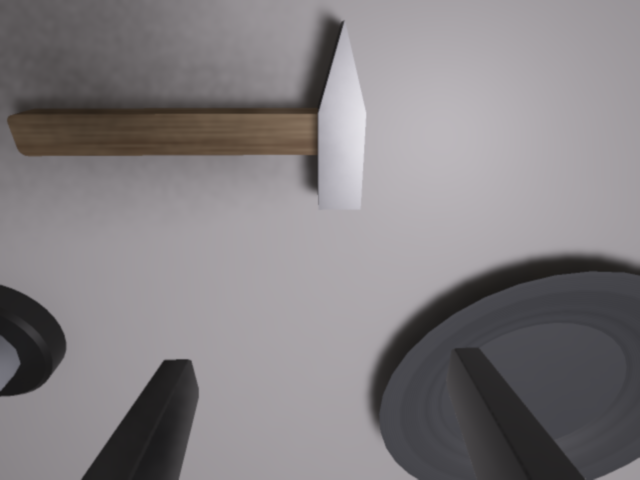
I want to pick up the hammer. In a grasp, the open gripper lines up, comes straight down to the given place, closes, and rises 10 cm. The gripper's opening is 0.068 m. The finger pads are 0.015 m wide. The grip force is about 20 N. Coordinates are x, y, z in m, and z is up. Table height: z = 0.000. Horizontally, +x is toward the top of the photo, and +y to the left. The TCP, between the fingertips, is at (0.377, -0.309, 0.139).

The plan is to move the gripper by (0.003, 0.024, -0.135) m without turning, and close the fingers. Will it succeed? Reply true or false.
false

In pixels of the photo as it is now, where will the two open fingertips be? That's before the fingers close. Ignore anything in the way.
(214, 187) and (332, 183)

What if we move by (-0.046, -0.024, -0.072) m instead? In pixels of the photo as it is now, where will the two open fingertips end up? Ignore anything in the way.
(296, 325) and (434, 320)

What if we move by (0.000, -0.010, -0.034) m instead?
(249, 298) and (446, 290)
